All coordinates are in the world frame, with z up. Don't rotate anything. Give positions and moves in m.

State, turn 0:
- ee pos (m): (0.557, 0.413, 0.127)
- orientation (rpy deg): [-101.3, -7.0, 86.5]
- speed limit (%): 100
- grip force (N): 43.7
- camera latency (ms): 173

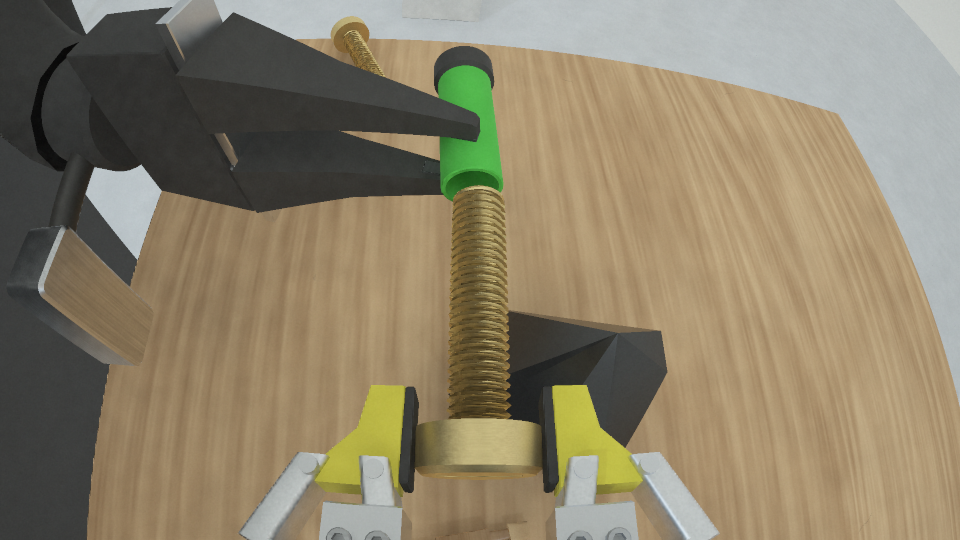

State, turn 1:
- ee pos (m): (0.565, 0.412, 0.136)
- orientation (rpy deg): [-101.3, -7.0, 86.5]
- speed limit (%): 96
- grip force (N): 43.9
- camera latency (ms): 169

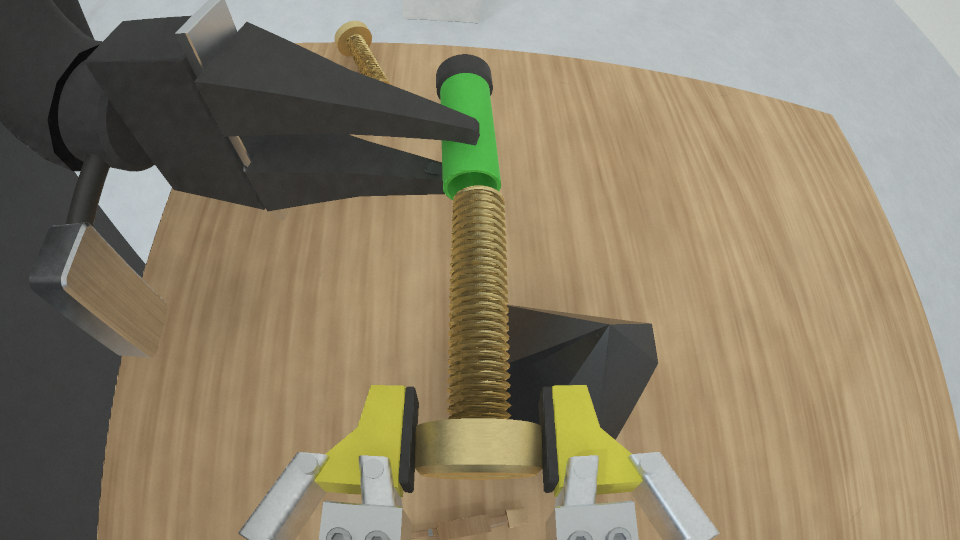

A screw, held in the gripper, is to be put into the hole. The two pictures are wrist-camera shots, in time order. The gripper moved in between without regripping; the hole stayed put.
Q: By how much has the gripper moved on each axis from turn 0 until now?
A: (0.008, -0.001, 0.009)

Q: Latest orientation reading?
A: [-101.3, -7.0, 86.5]
